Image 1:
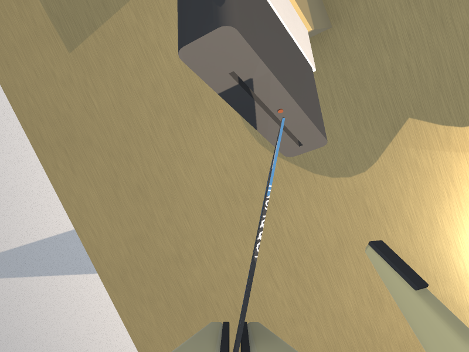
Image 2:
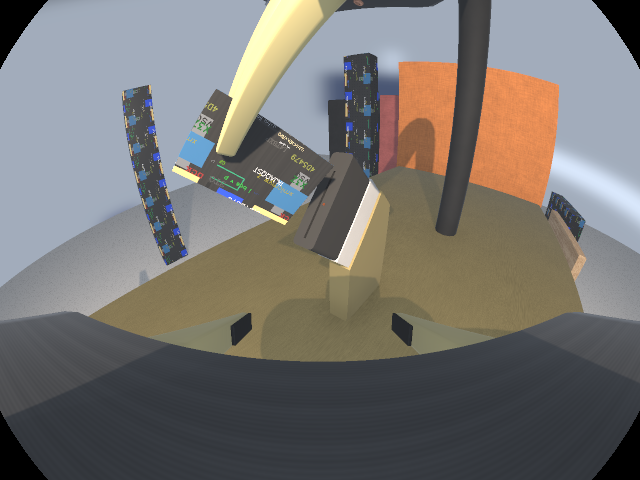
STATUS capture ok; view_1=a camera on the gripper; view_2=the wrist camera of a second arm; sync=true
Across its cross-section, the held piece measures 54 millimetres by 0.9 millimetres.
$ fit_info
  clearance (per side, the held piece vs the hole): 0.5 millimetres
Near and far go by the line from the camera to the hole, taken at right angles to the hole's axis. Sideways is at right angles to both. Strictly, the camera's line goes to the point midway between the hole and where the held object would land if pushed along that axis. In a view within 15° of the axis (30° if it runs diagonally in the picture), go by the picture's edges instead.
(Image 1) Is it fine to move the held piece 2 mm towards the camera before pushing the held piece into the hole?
No. Swing the held piece's tail end 18 degrees right and 8 degrees towards the camera, pivoting on its leading end. Twist it 31 degrees counterclockwise, as seen from its tail end. Then make that move, and slide it straight in.
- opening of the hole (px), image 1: (271, 114)
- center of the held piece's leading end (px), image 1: (275, 150)
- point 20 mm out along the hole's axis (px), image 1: (277, 162)
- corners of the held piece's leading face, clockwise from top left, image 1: (281, 118), (284, 119), (271, 172), (269, 172)
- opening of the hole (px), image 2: (320, 203)
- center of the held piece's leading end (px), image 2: (307, 196)
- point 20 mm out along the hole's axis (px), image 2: (304, 191)
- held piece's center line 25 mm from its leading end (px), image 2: (277, 178)
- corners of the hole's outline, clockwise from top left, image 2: (333, 171), (335, 171), (305, 237), (303, 237)
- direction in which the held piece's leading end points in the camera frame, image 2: [0.72, 0.35, 0.59]
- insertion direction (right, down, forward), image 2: [0.49, 0.27, 0.83]
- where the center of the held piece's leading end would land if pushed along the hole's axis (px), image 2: (318, 204)
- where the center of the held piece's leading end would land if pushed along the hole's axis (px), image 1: (271, 116)
